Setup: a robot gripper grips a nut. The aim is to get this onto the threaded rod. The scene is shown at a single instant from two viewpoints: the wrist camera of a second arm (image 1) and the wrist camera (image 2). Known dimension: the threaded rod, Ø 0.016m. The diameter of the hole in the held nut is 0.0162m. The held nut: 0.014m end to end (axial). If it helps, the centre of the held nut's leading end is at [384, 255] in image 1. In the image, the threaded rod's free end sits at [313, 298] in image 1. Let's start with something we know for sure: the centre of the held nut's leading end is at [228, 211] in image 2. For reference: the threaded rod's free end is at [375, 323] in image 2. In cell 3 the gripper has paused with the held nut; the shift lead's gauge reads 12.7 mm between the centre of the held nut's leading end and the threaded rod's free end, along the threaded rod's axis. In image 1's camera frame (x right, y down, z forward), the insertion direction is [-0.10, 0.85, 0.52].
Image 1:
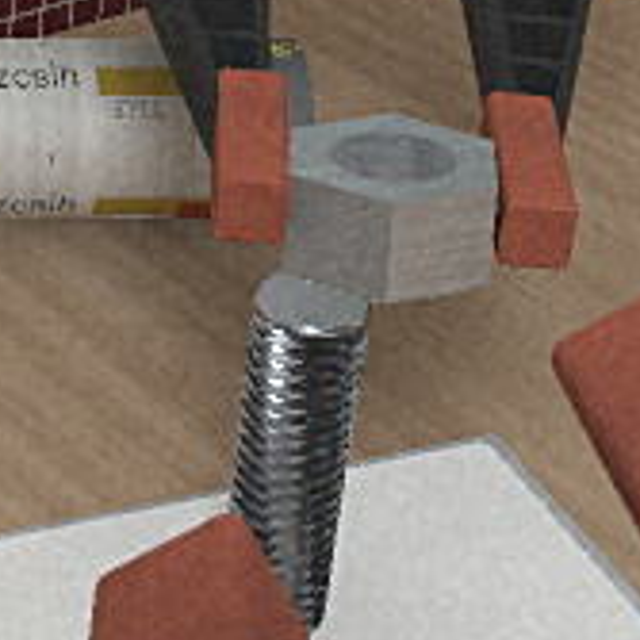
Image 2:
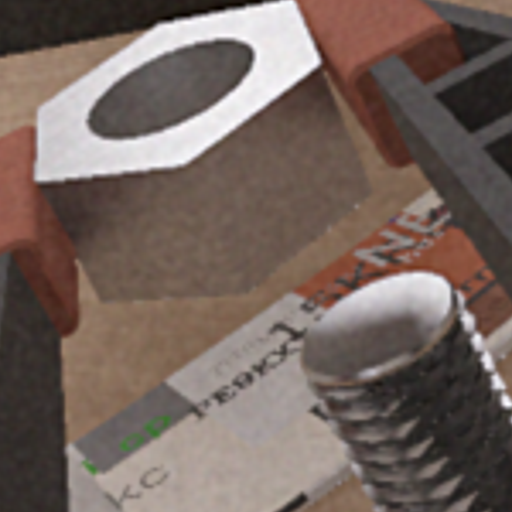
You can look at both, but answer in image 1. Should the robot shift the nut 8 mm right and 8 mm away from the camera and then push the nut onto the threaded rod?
No. That move goes the wrong way. Tilt the nut's top 4° right and 6° toward the camera, pivoting on its leading end. Shift the nut 8 mm left and 8 mm away from the camera. Then slide it straight on.
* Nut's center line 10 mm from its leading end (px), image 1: [390, 183]
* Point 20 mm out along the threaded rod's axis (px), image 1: [331, 167]
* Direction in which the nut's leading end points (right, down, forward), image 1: [-0.05, 0.90, 0.42]
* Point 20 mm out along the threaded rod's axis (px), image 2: [280, 136]
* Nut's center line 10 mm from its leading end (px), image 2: [186, 121]
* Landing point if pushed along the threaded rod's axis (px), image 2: [287, 320]
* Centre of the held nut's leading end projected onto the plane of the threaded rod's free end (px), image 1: [371, 338]
